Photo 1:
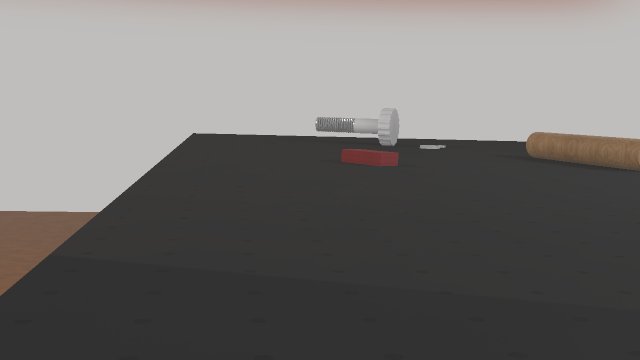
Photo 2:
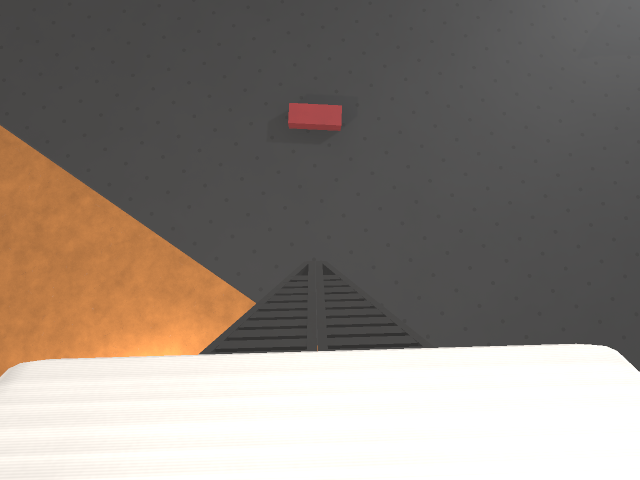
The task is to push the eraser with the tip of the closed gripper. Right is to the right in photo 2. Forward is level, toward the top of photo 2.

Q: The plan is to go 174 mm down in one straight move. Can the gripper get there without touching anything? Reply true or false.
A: false
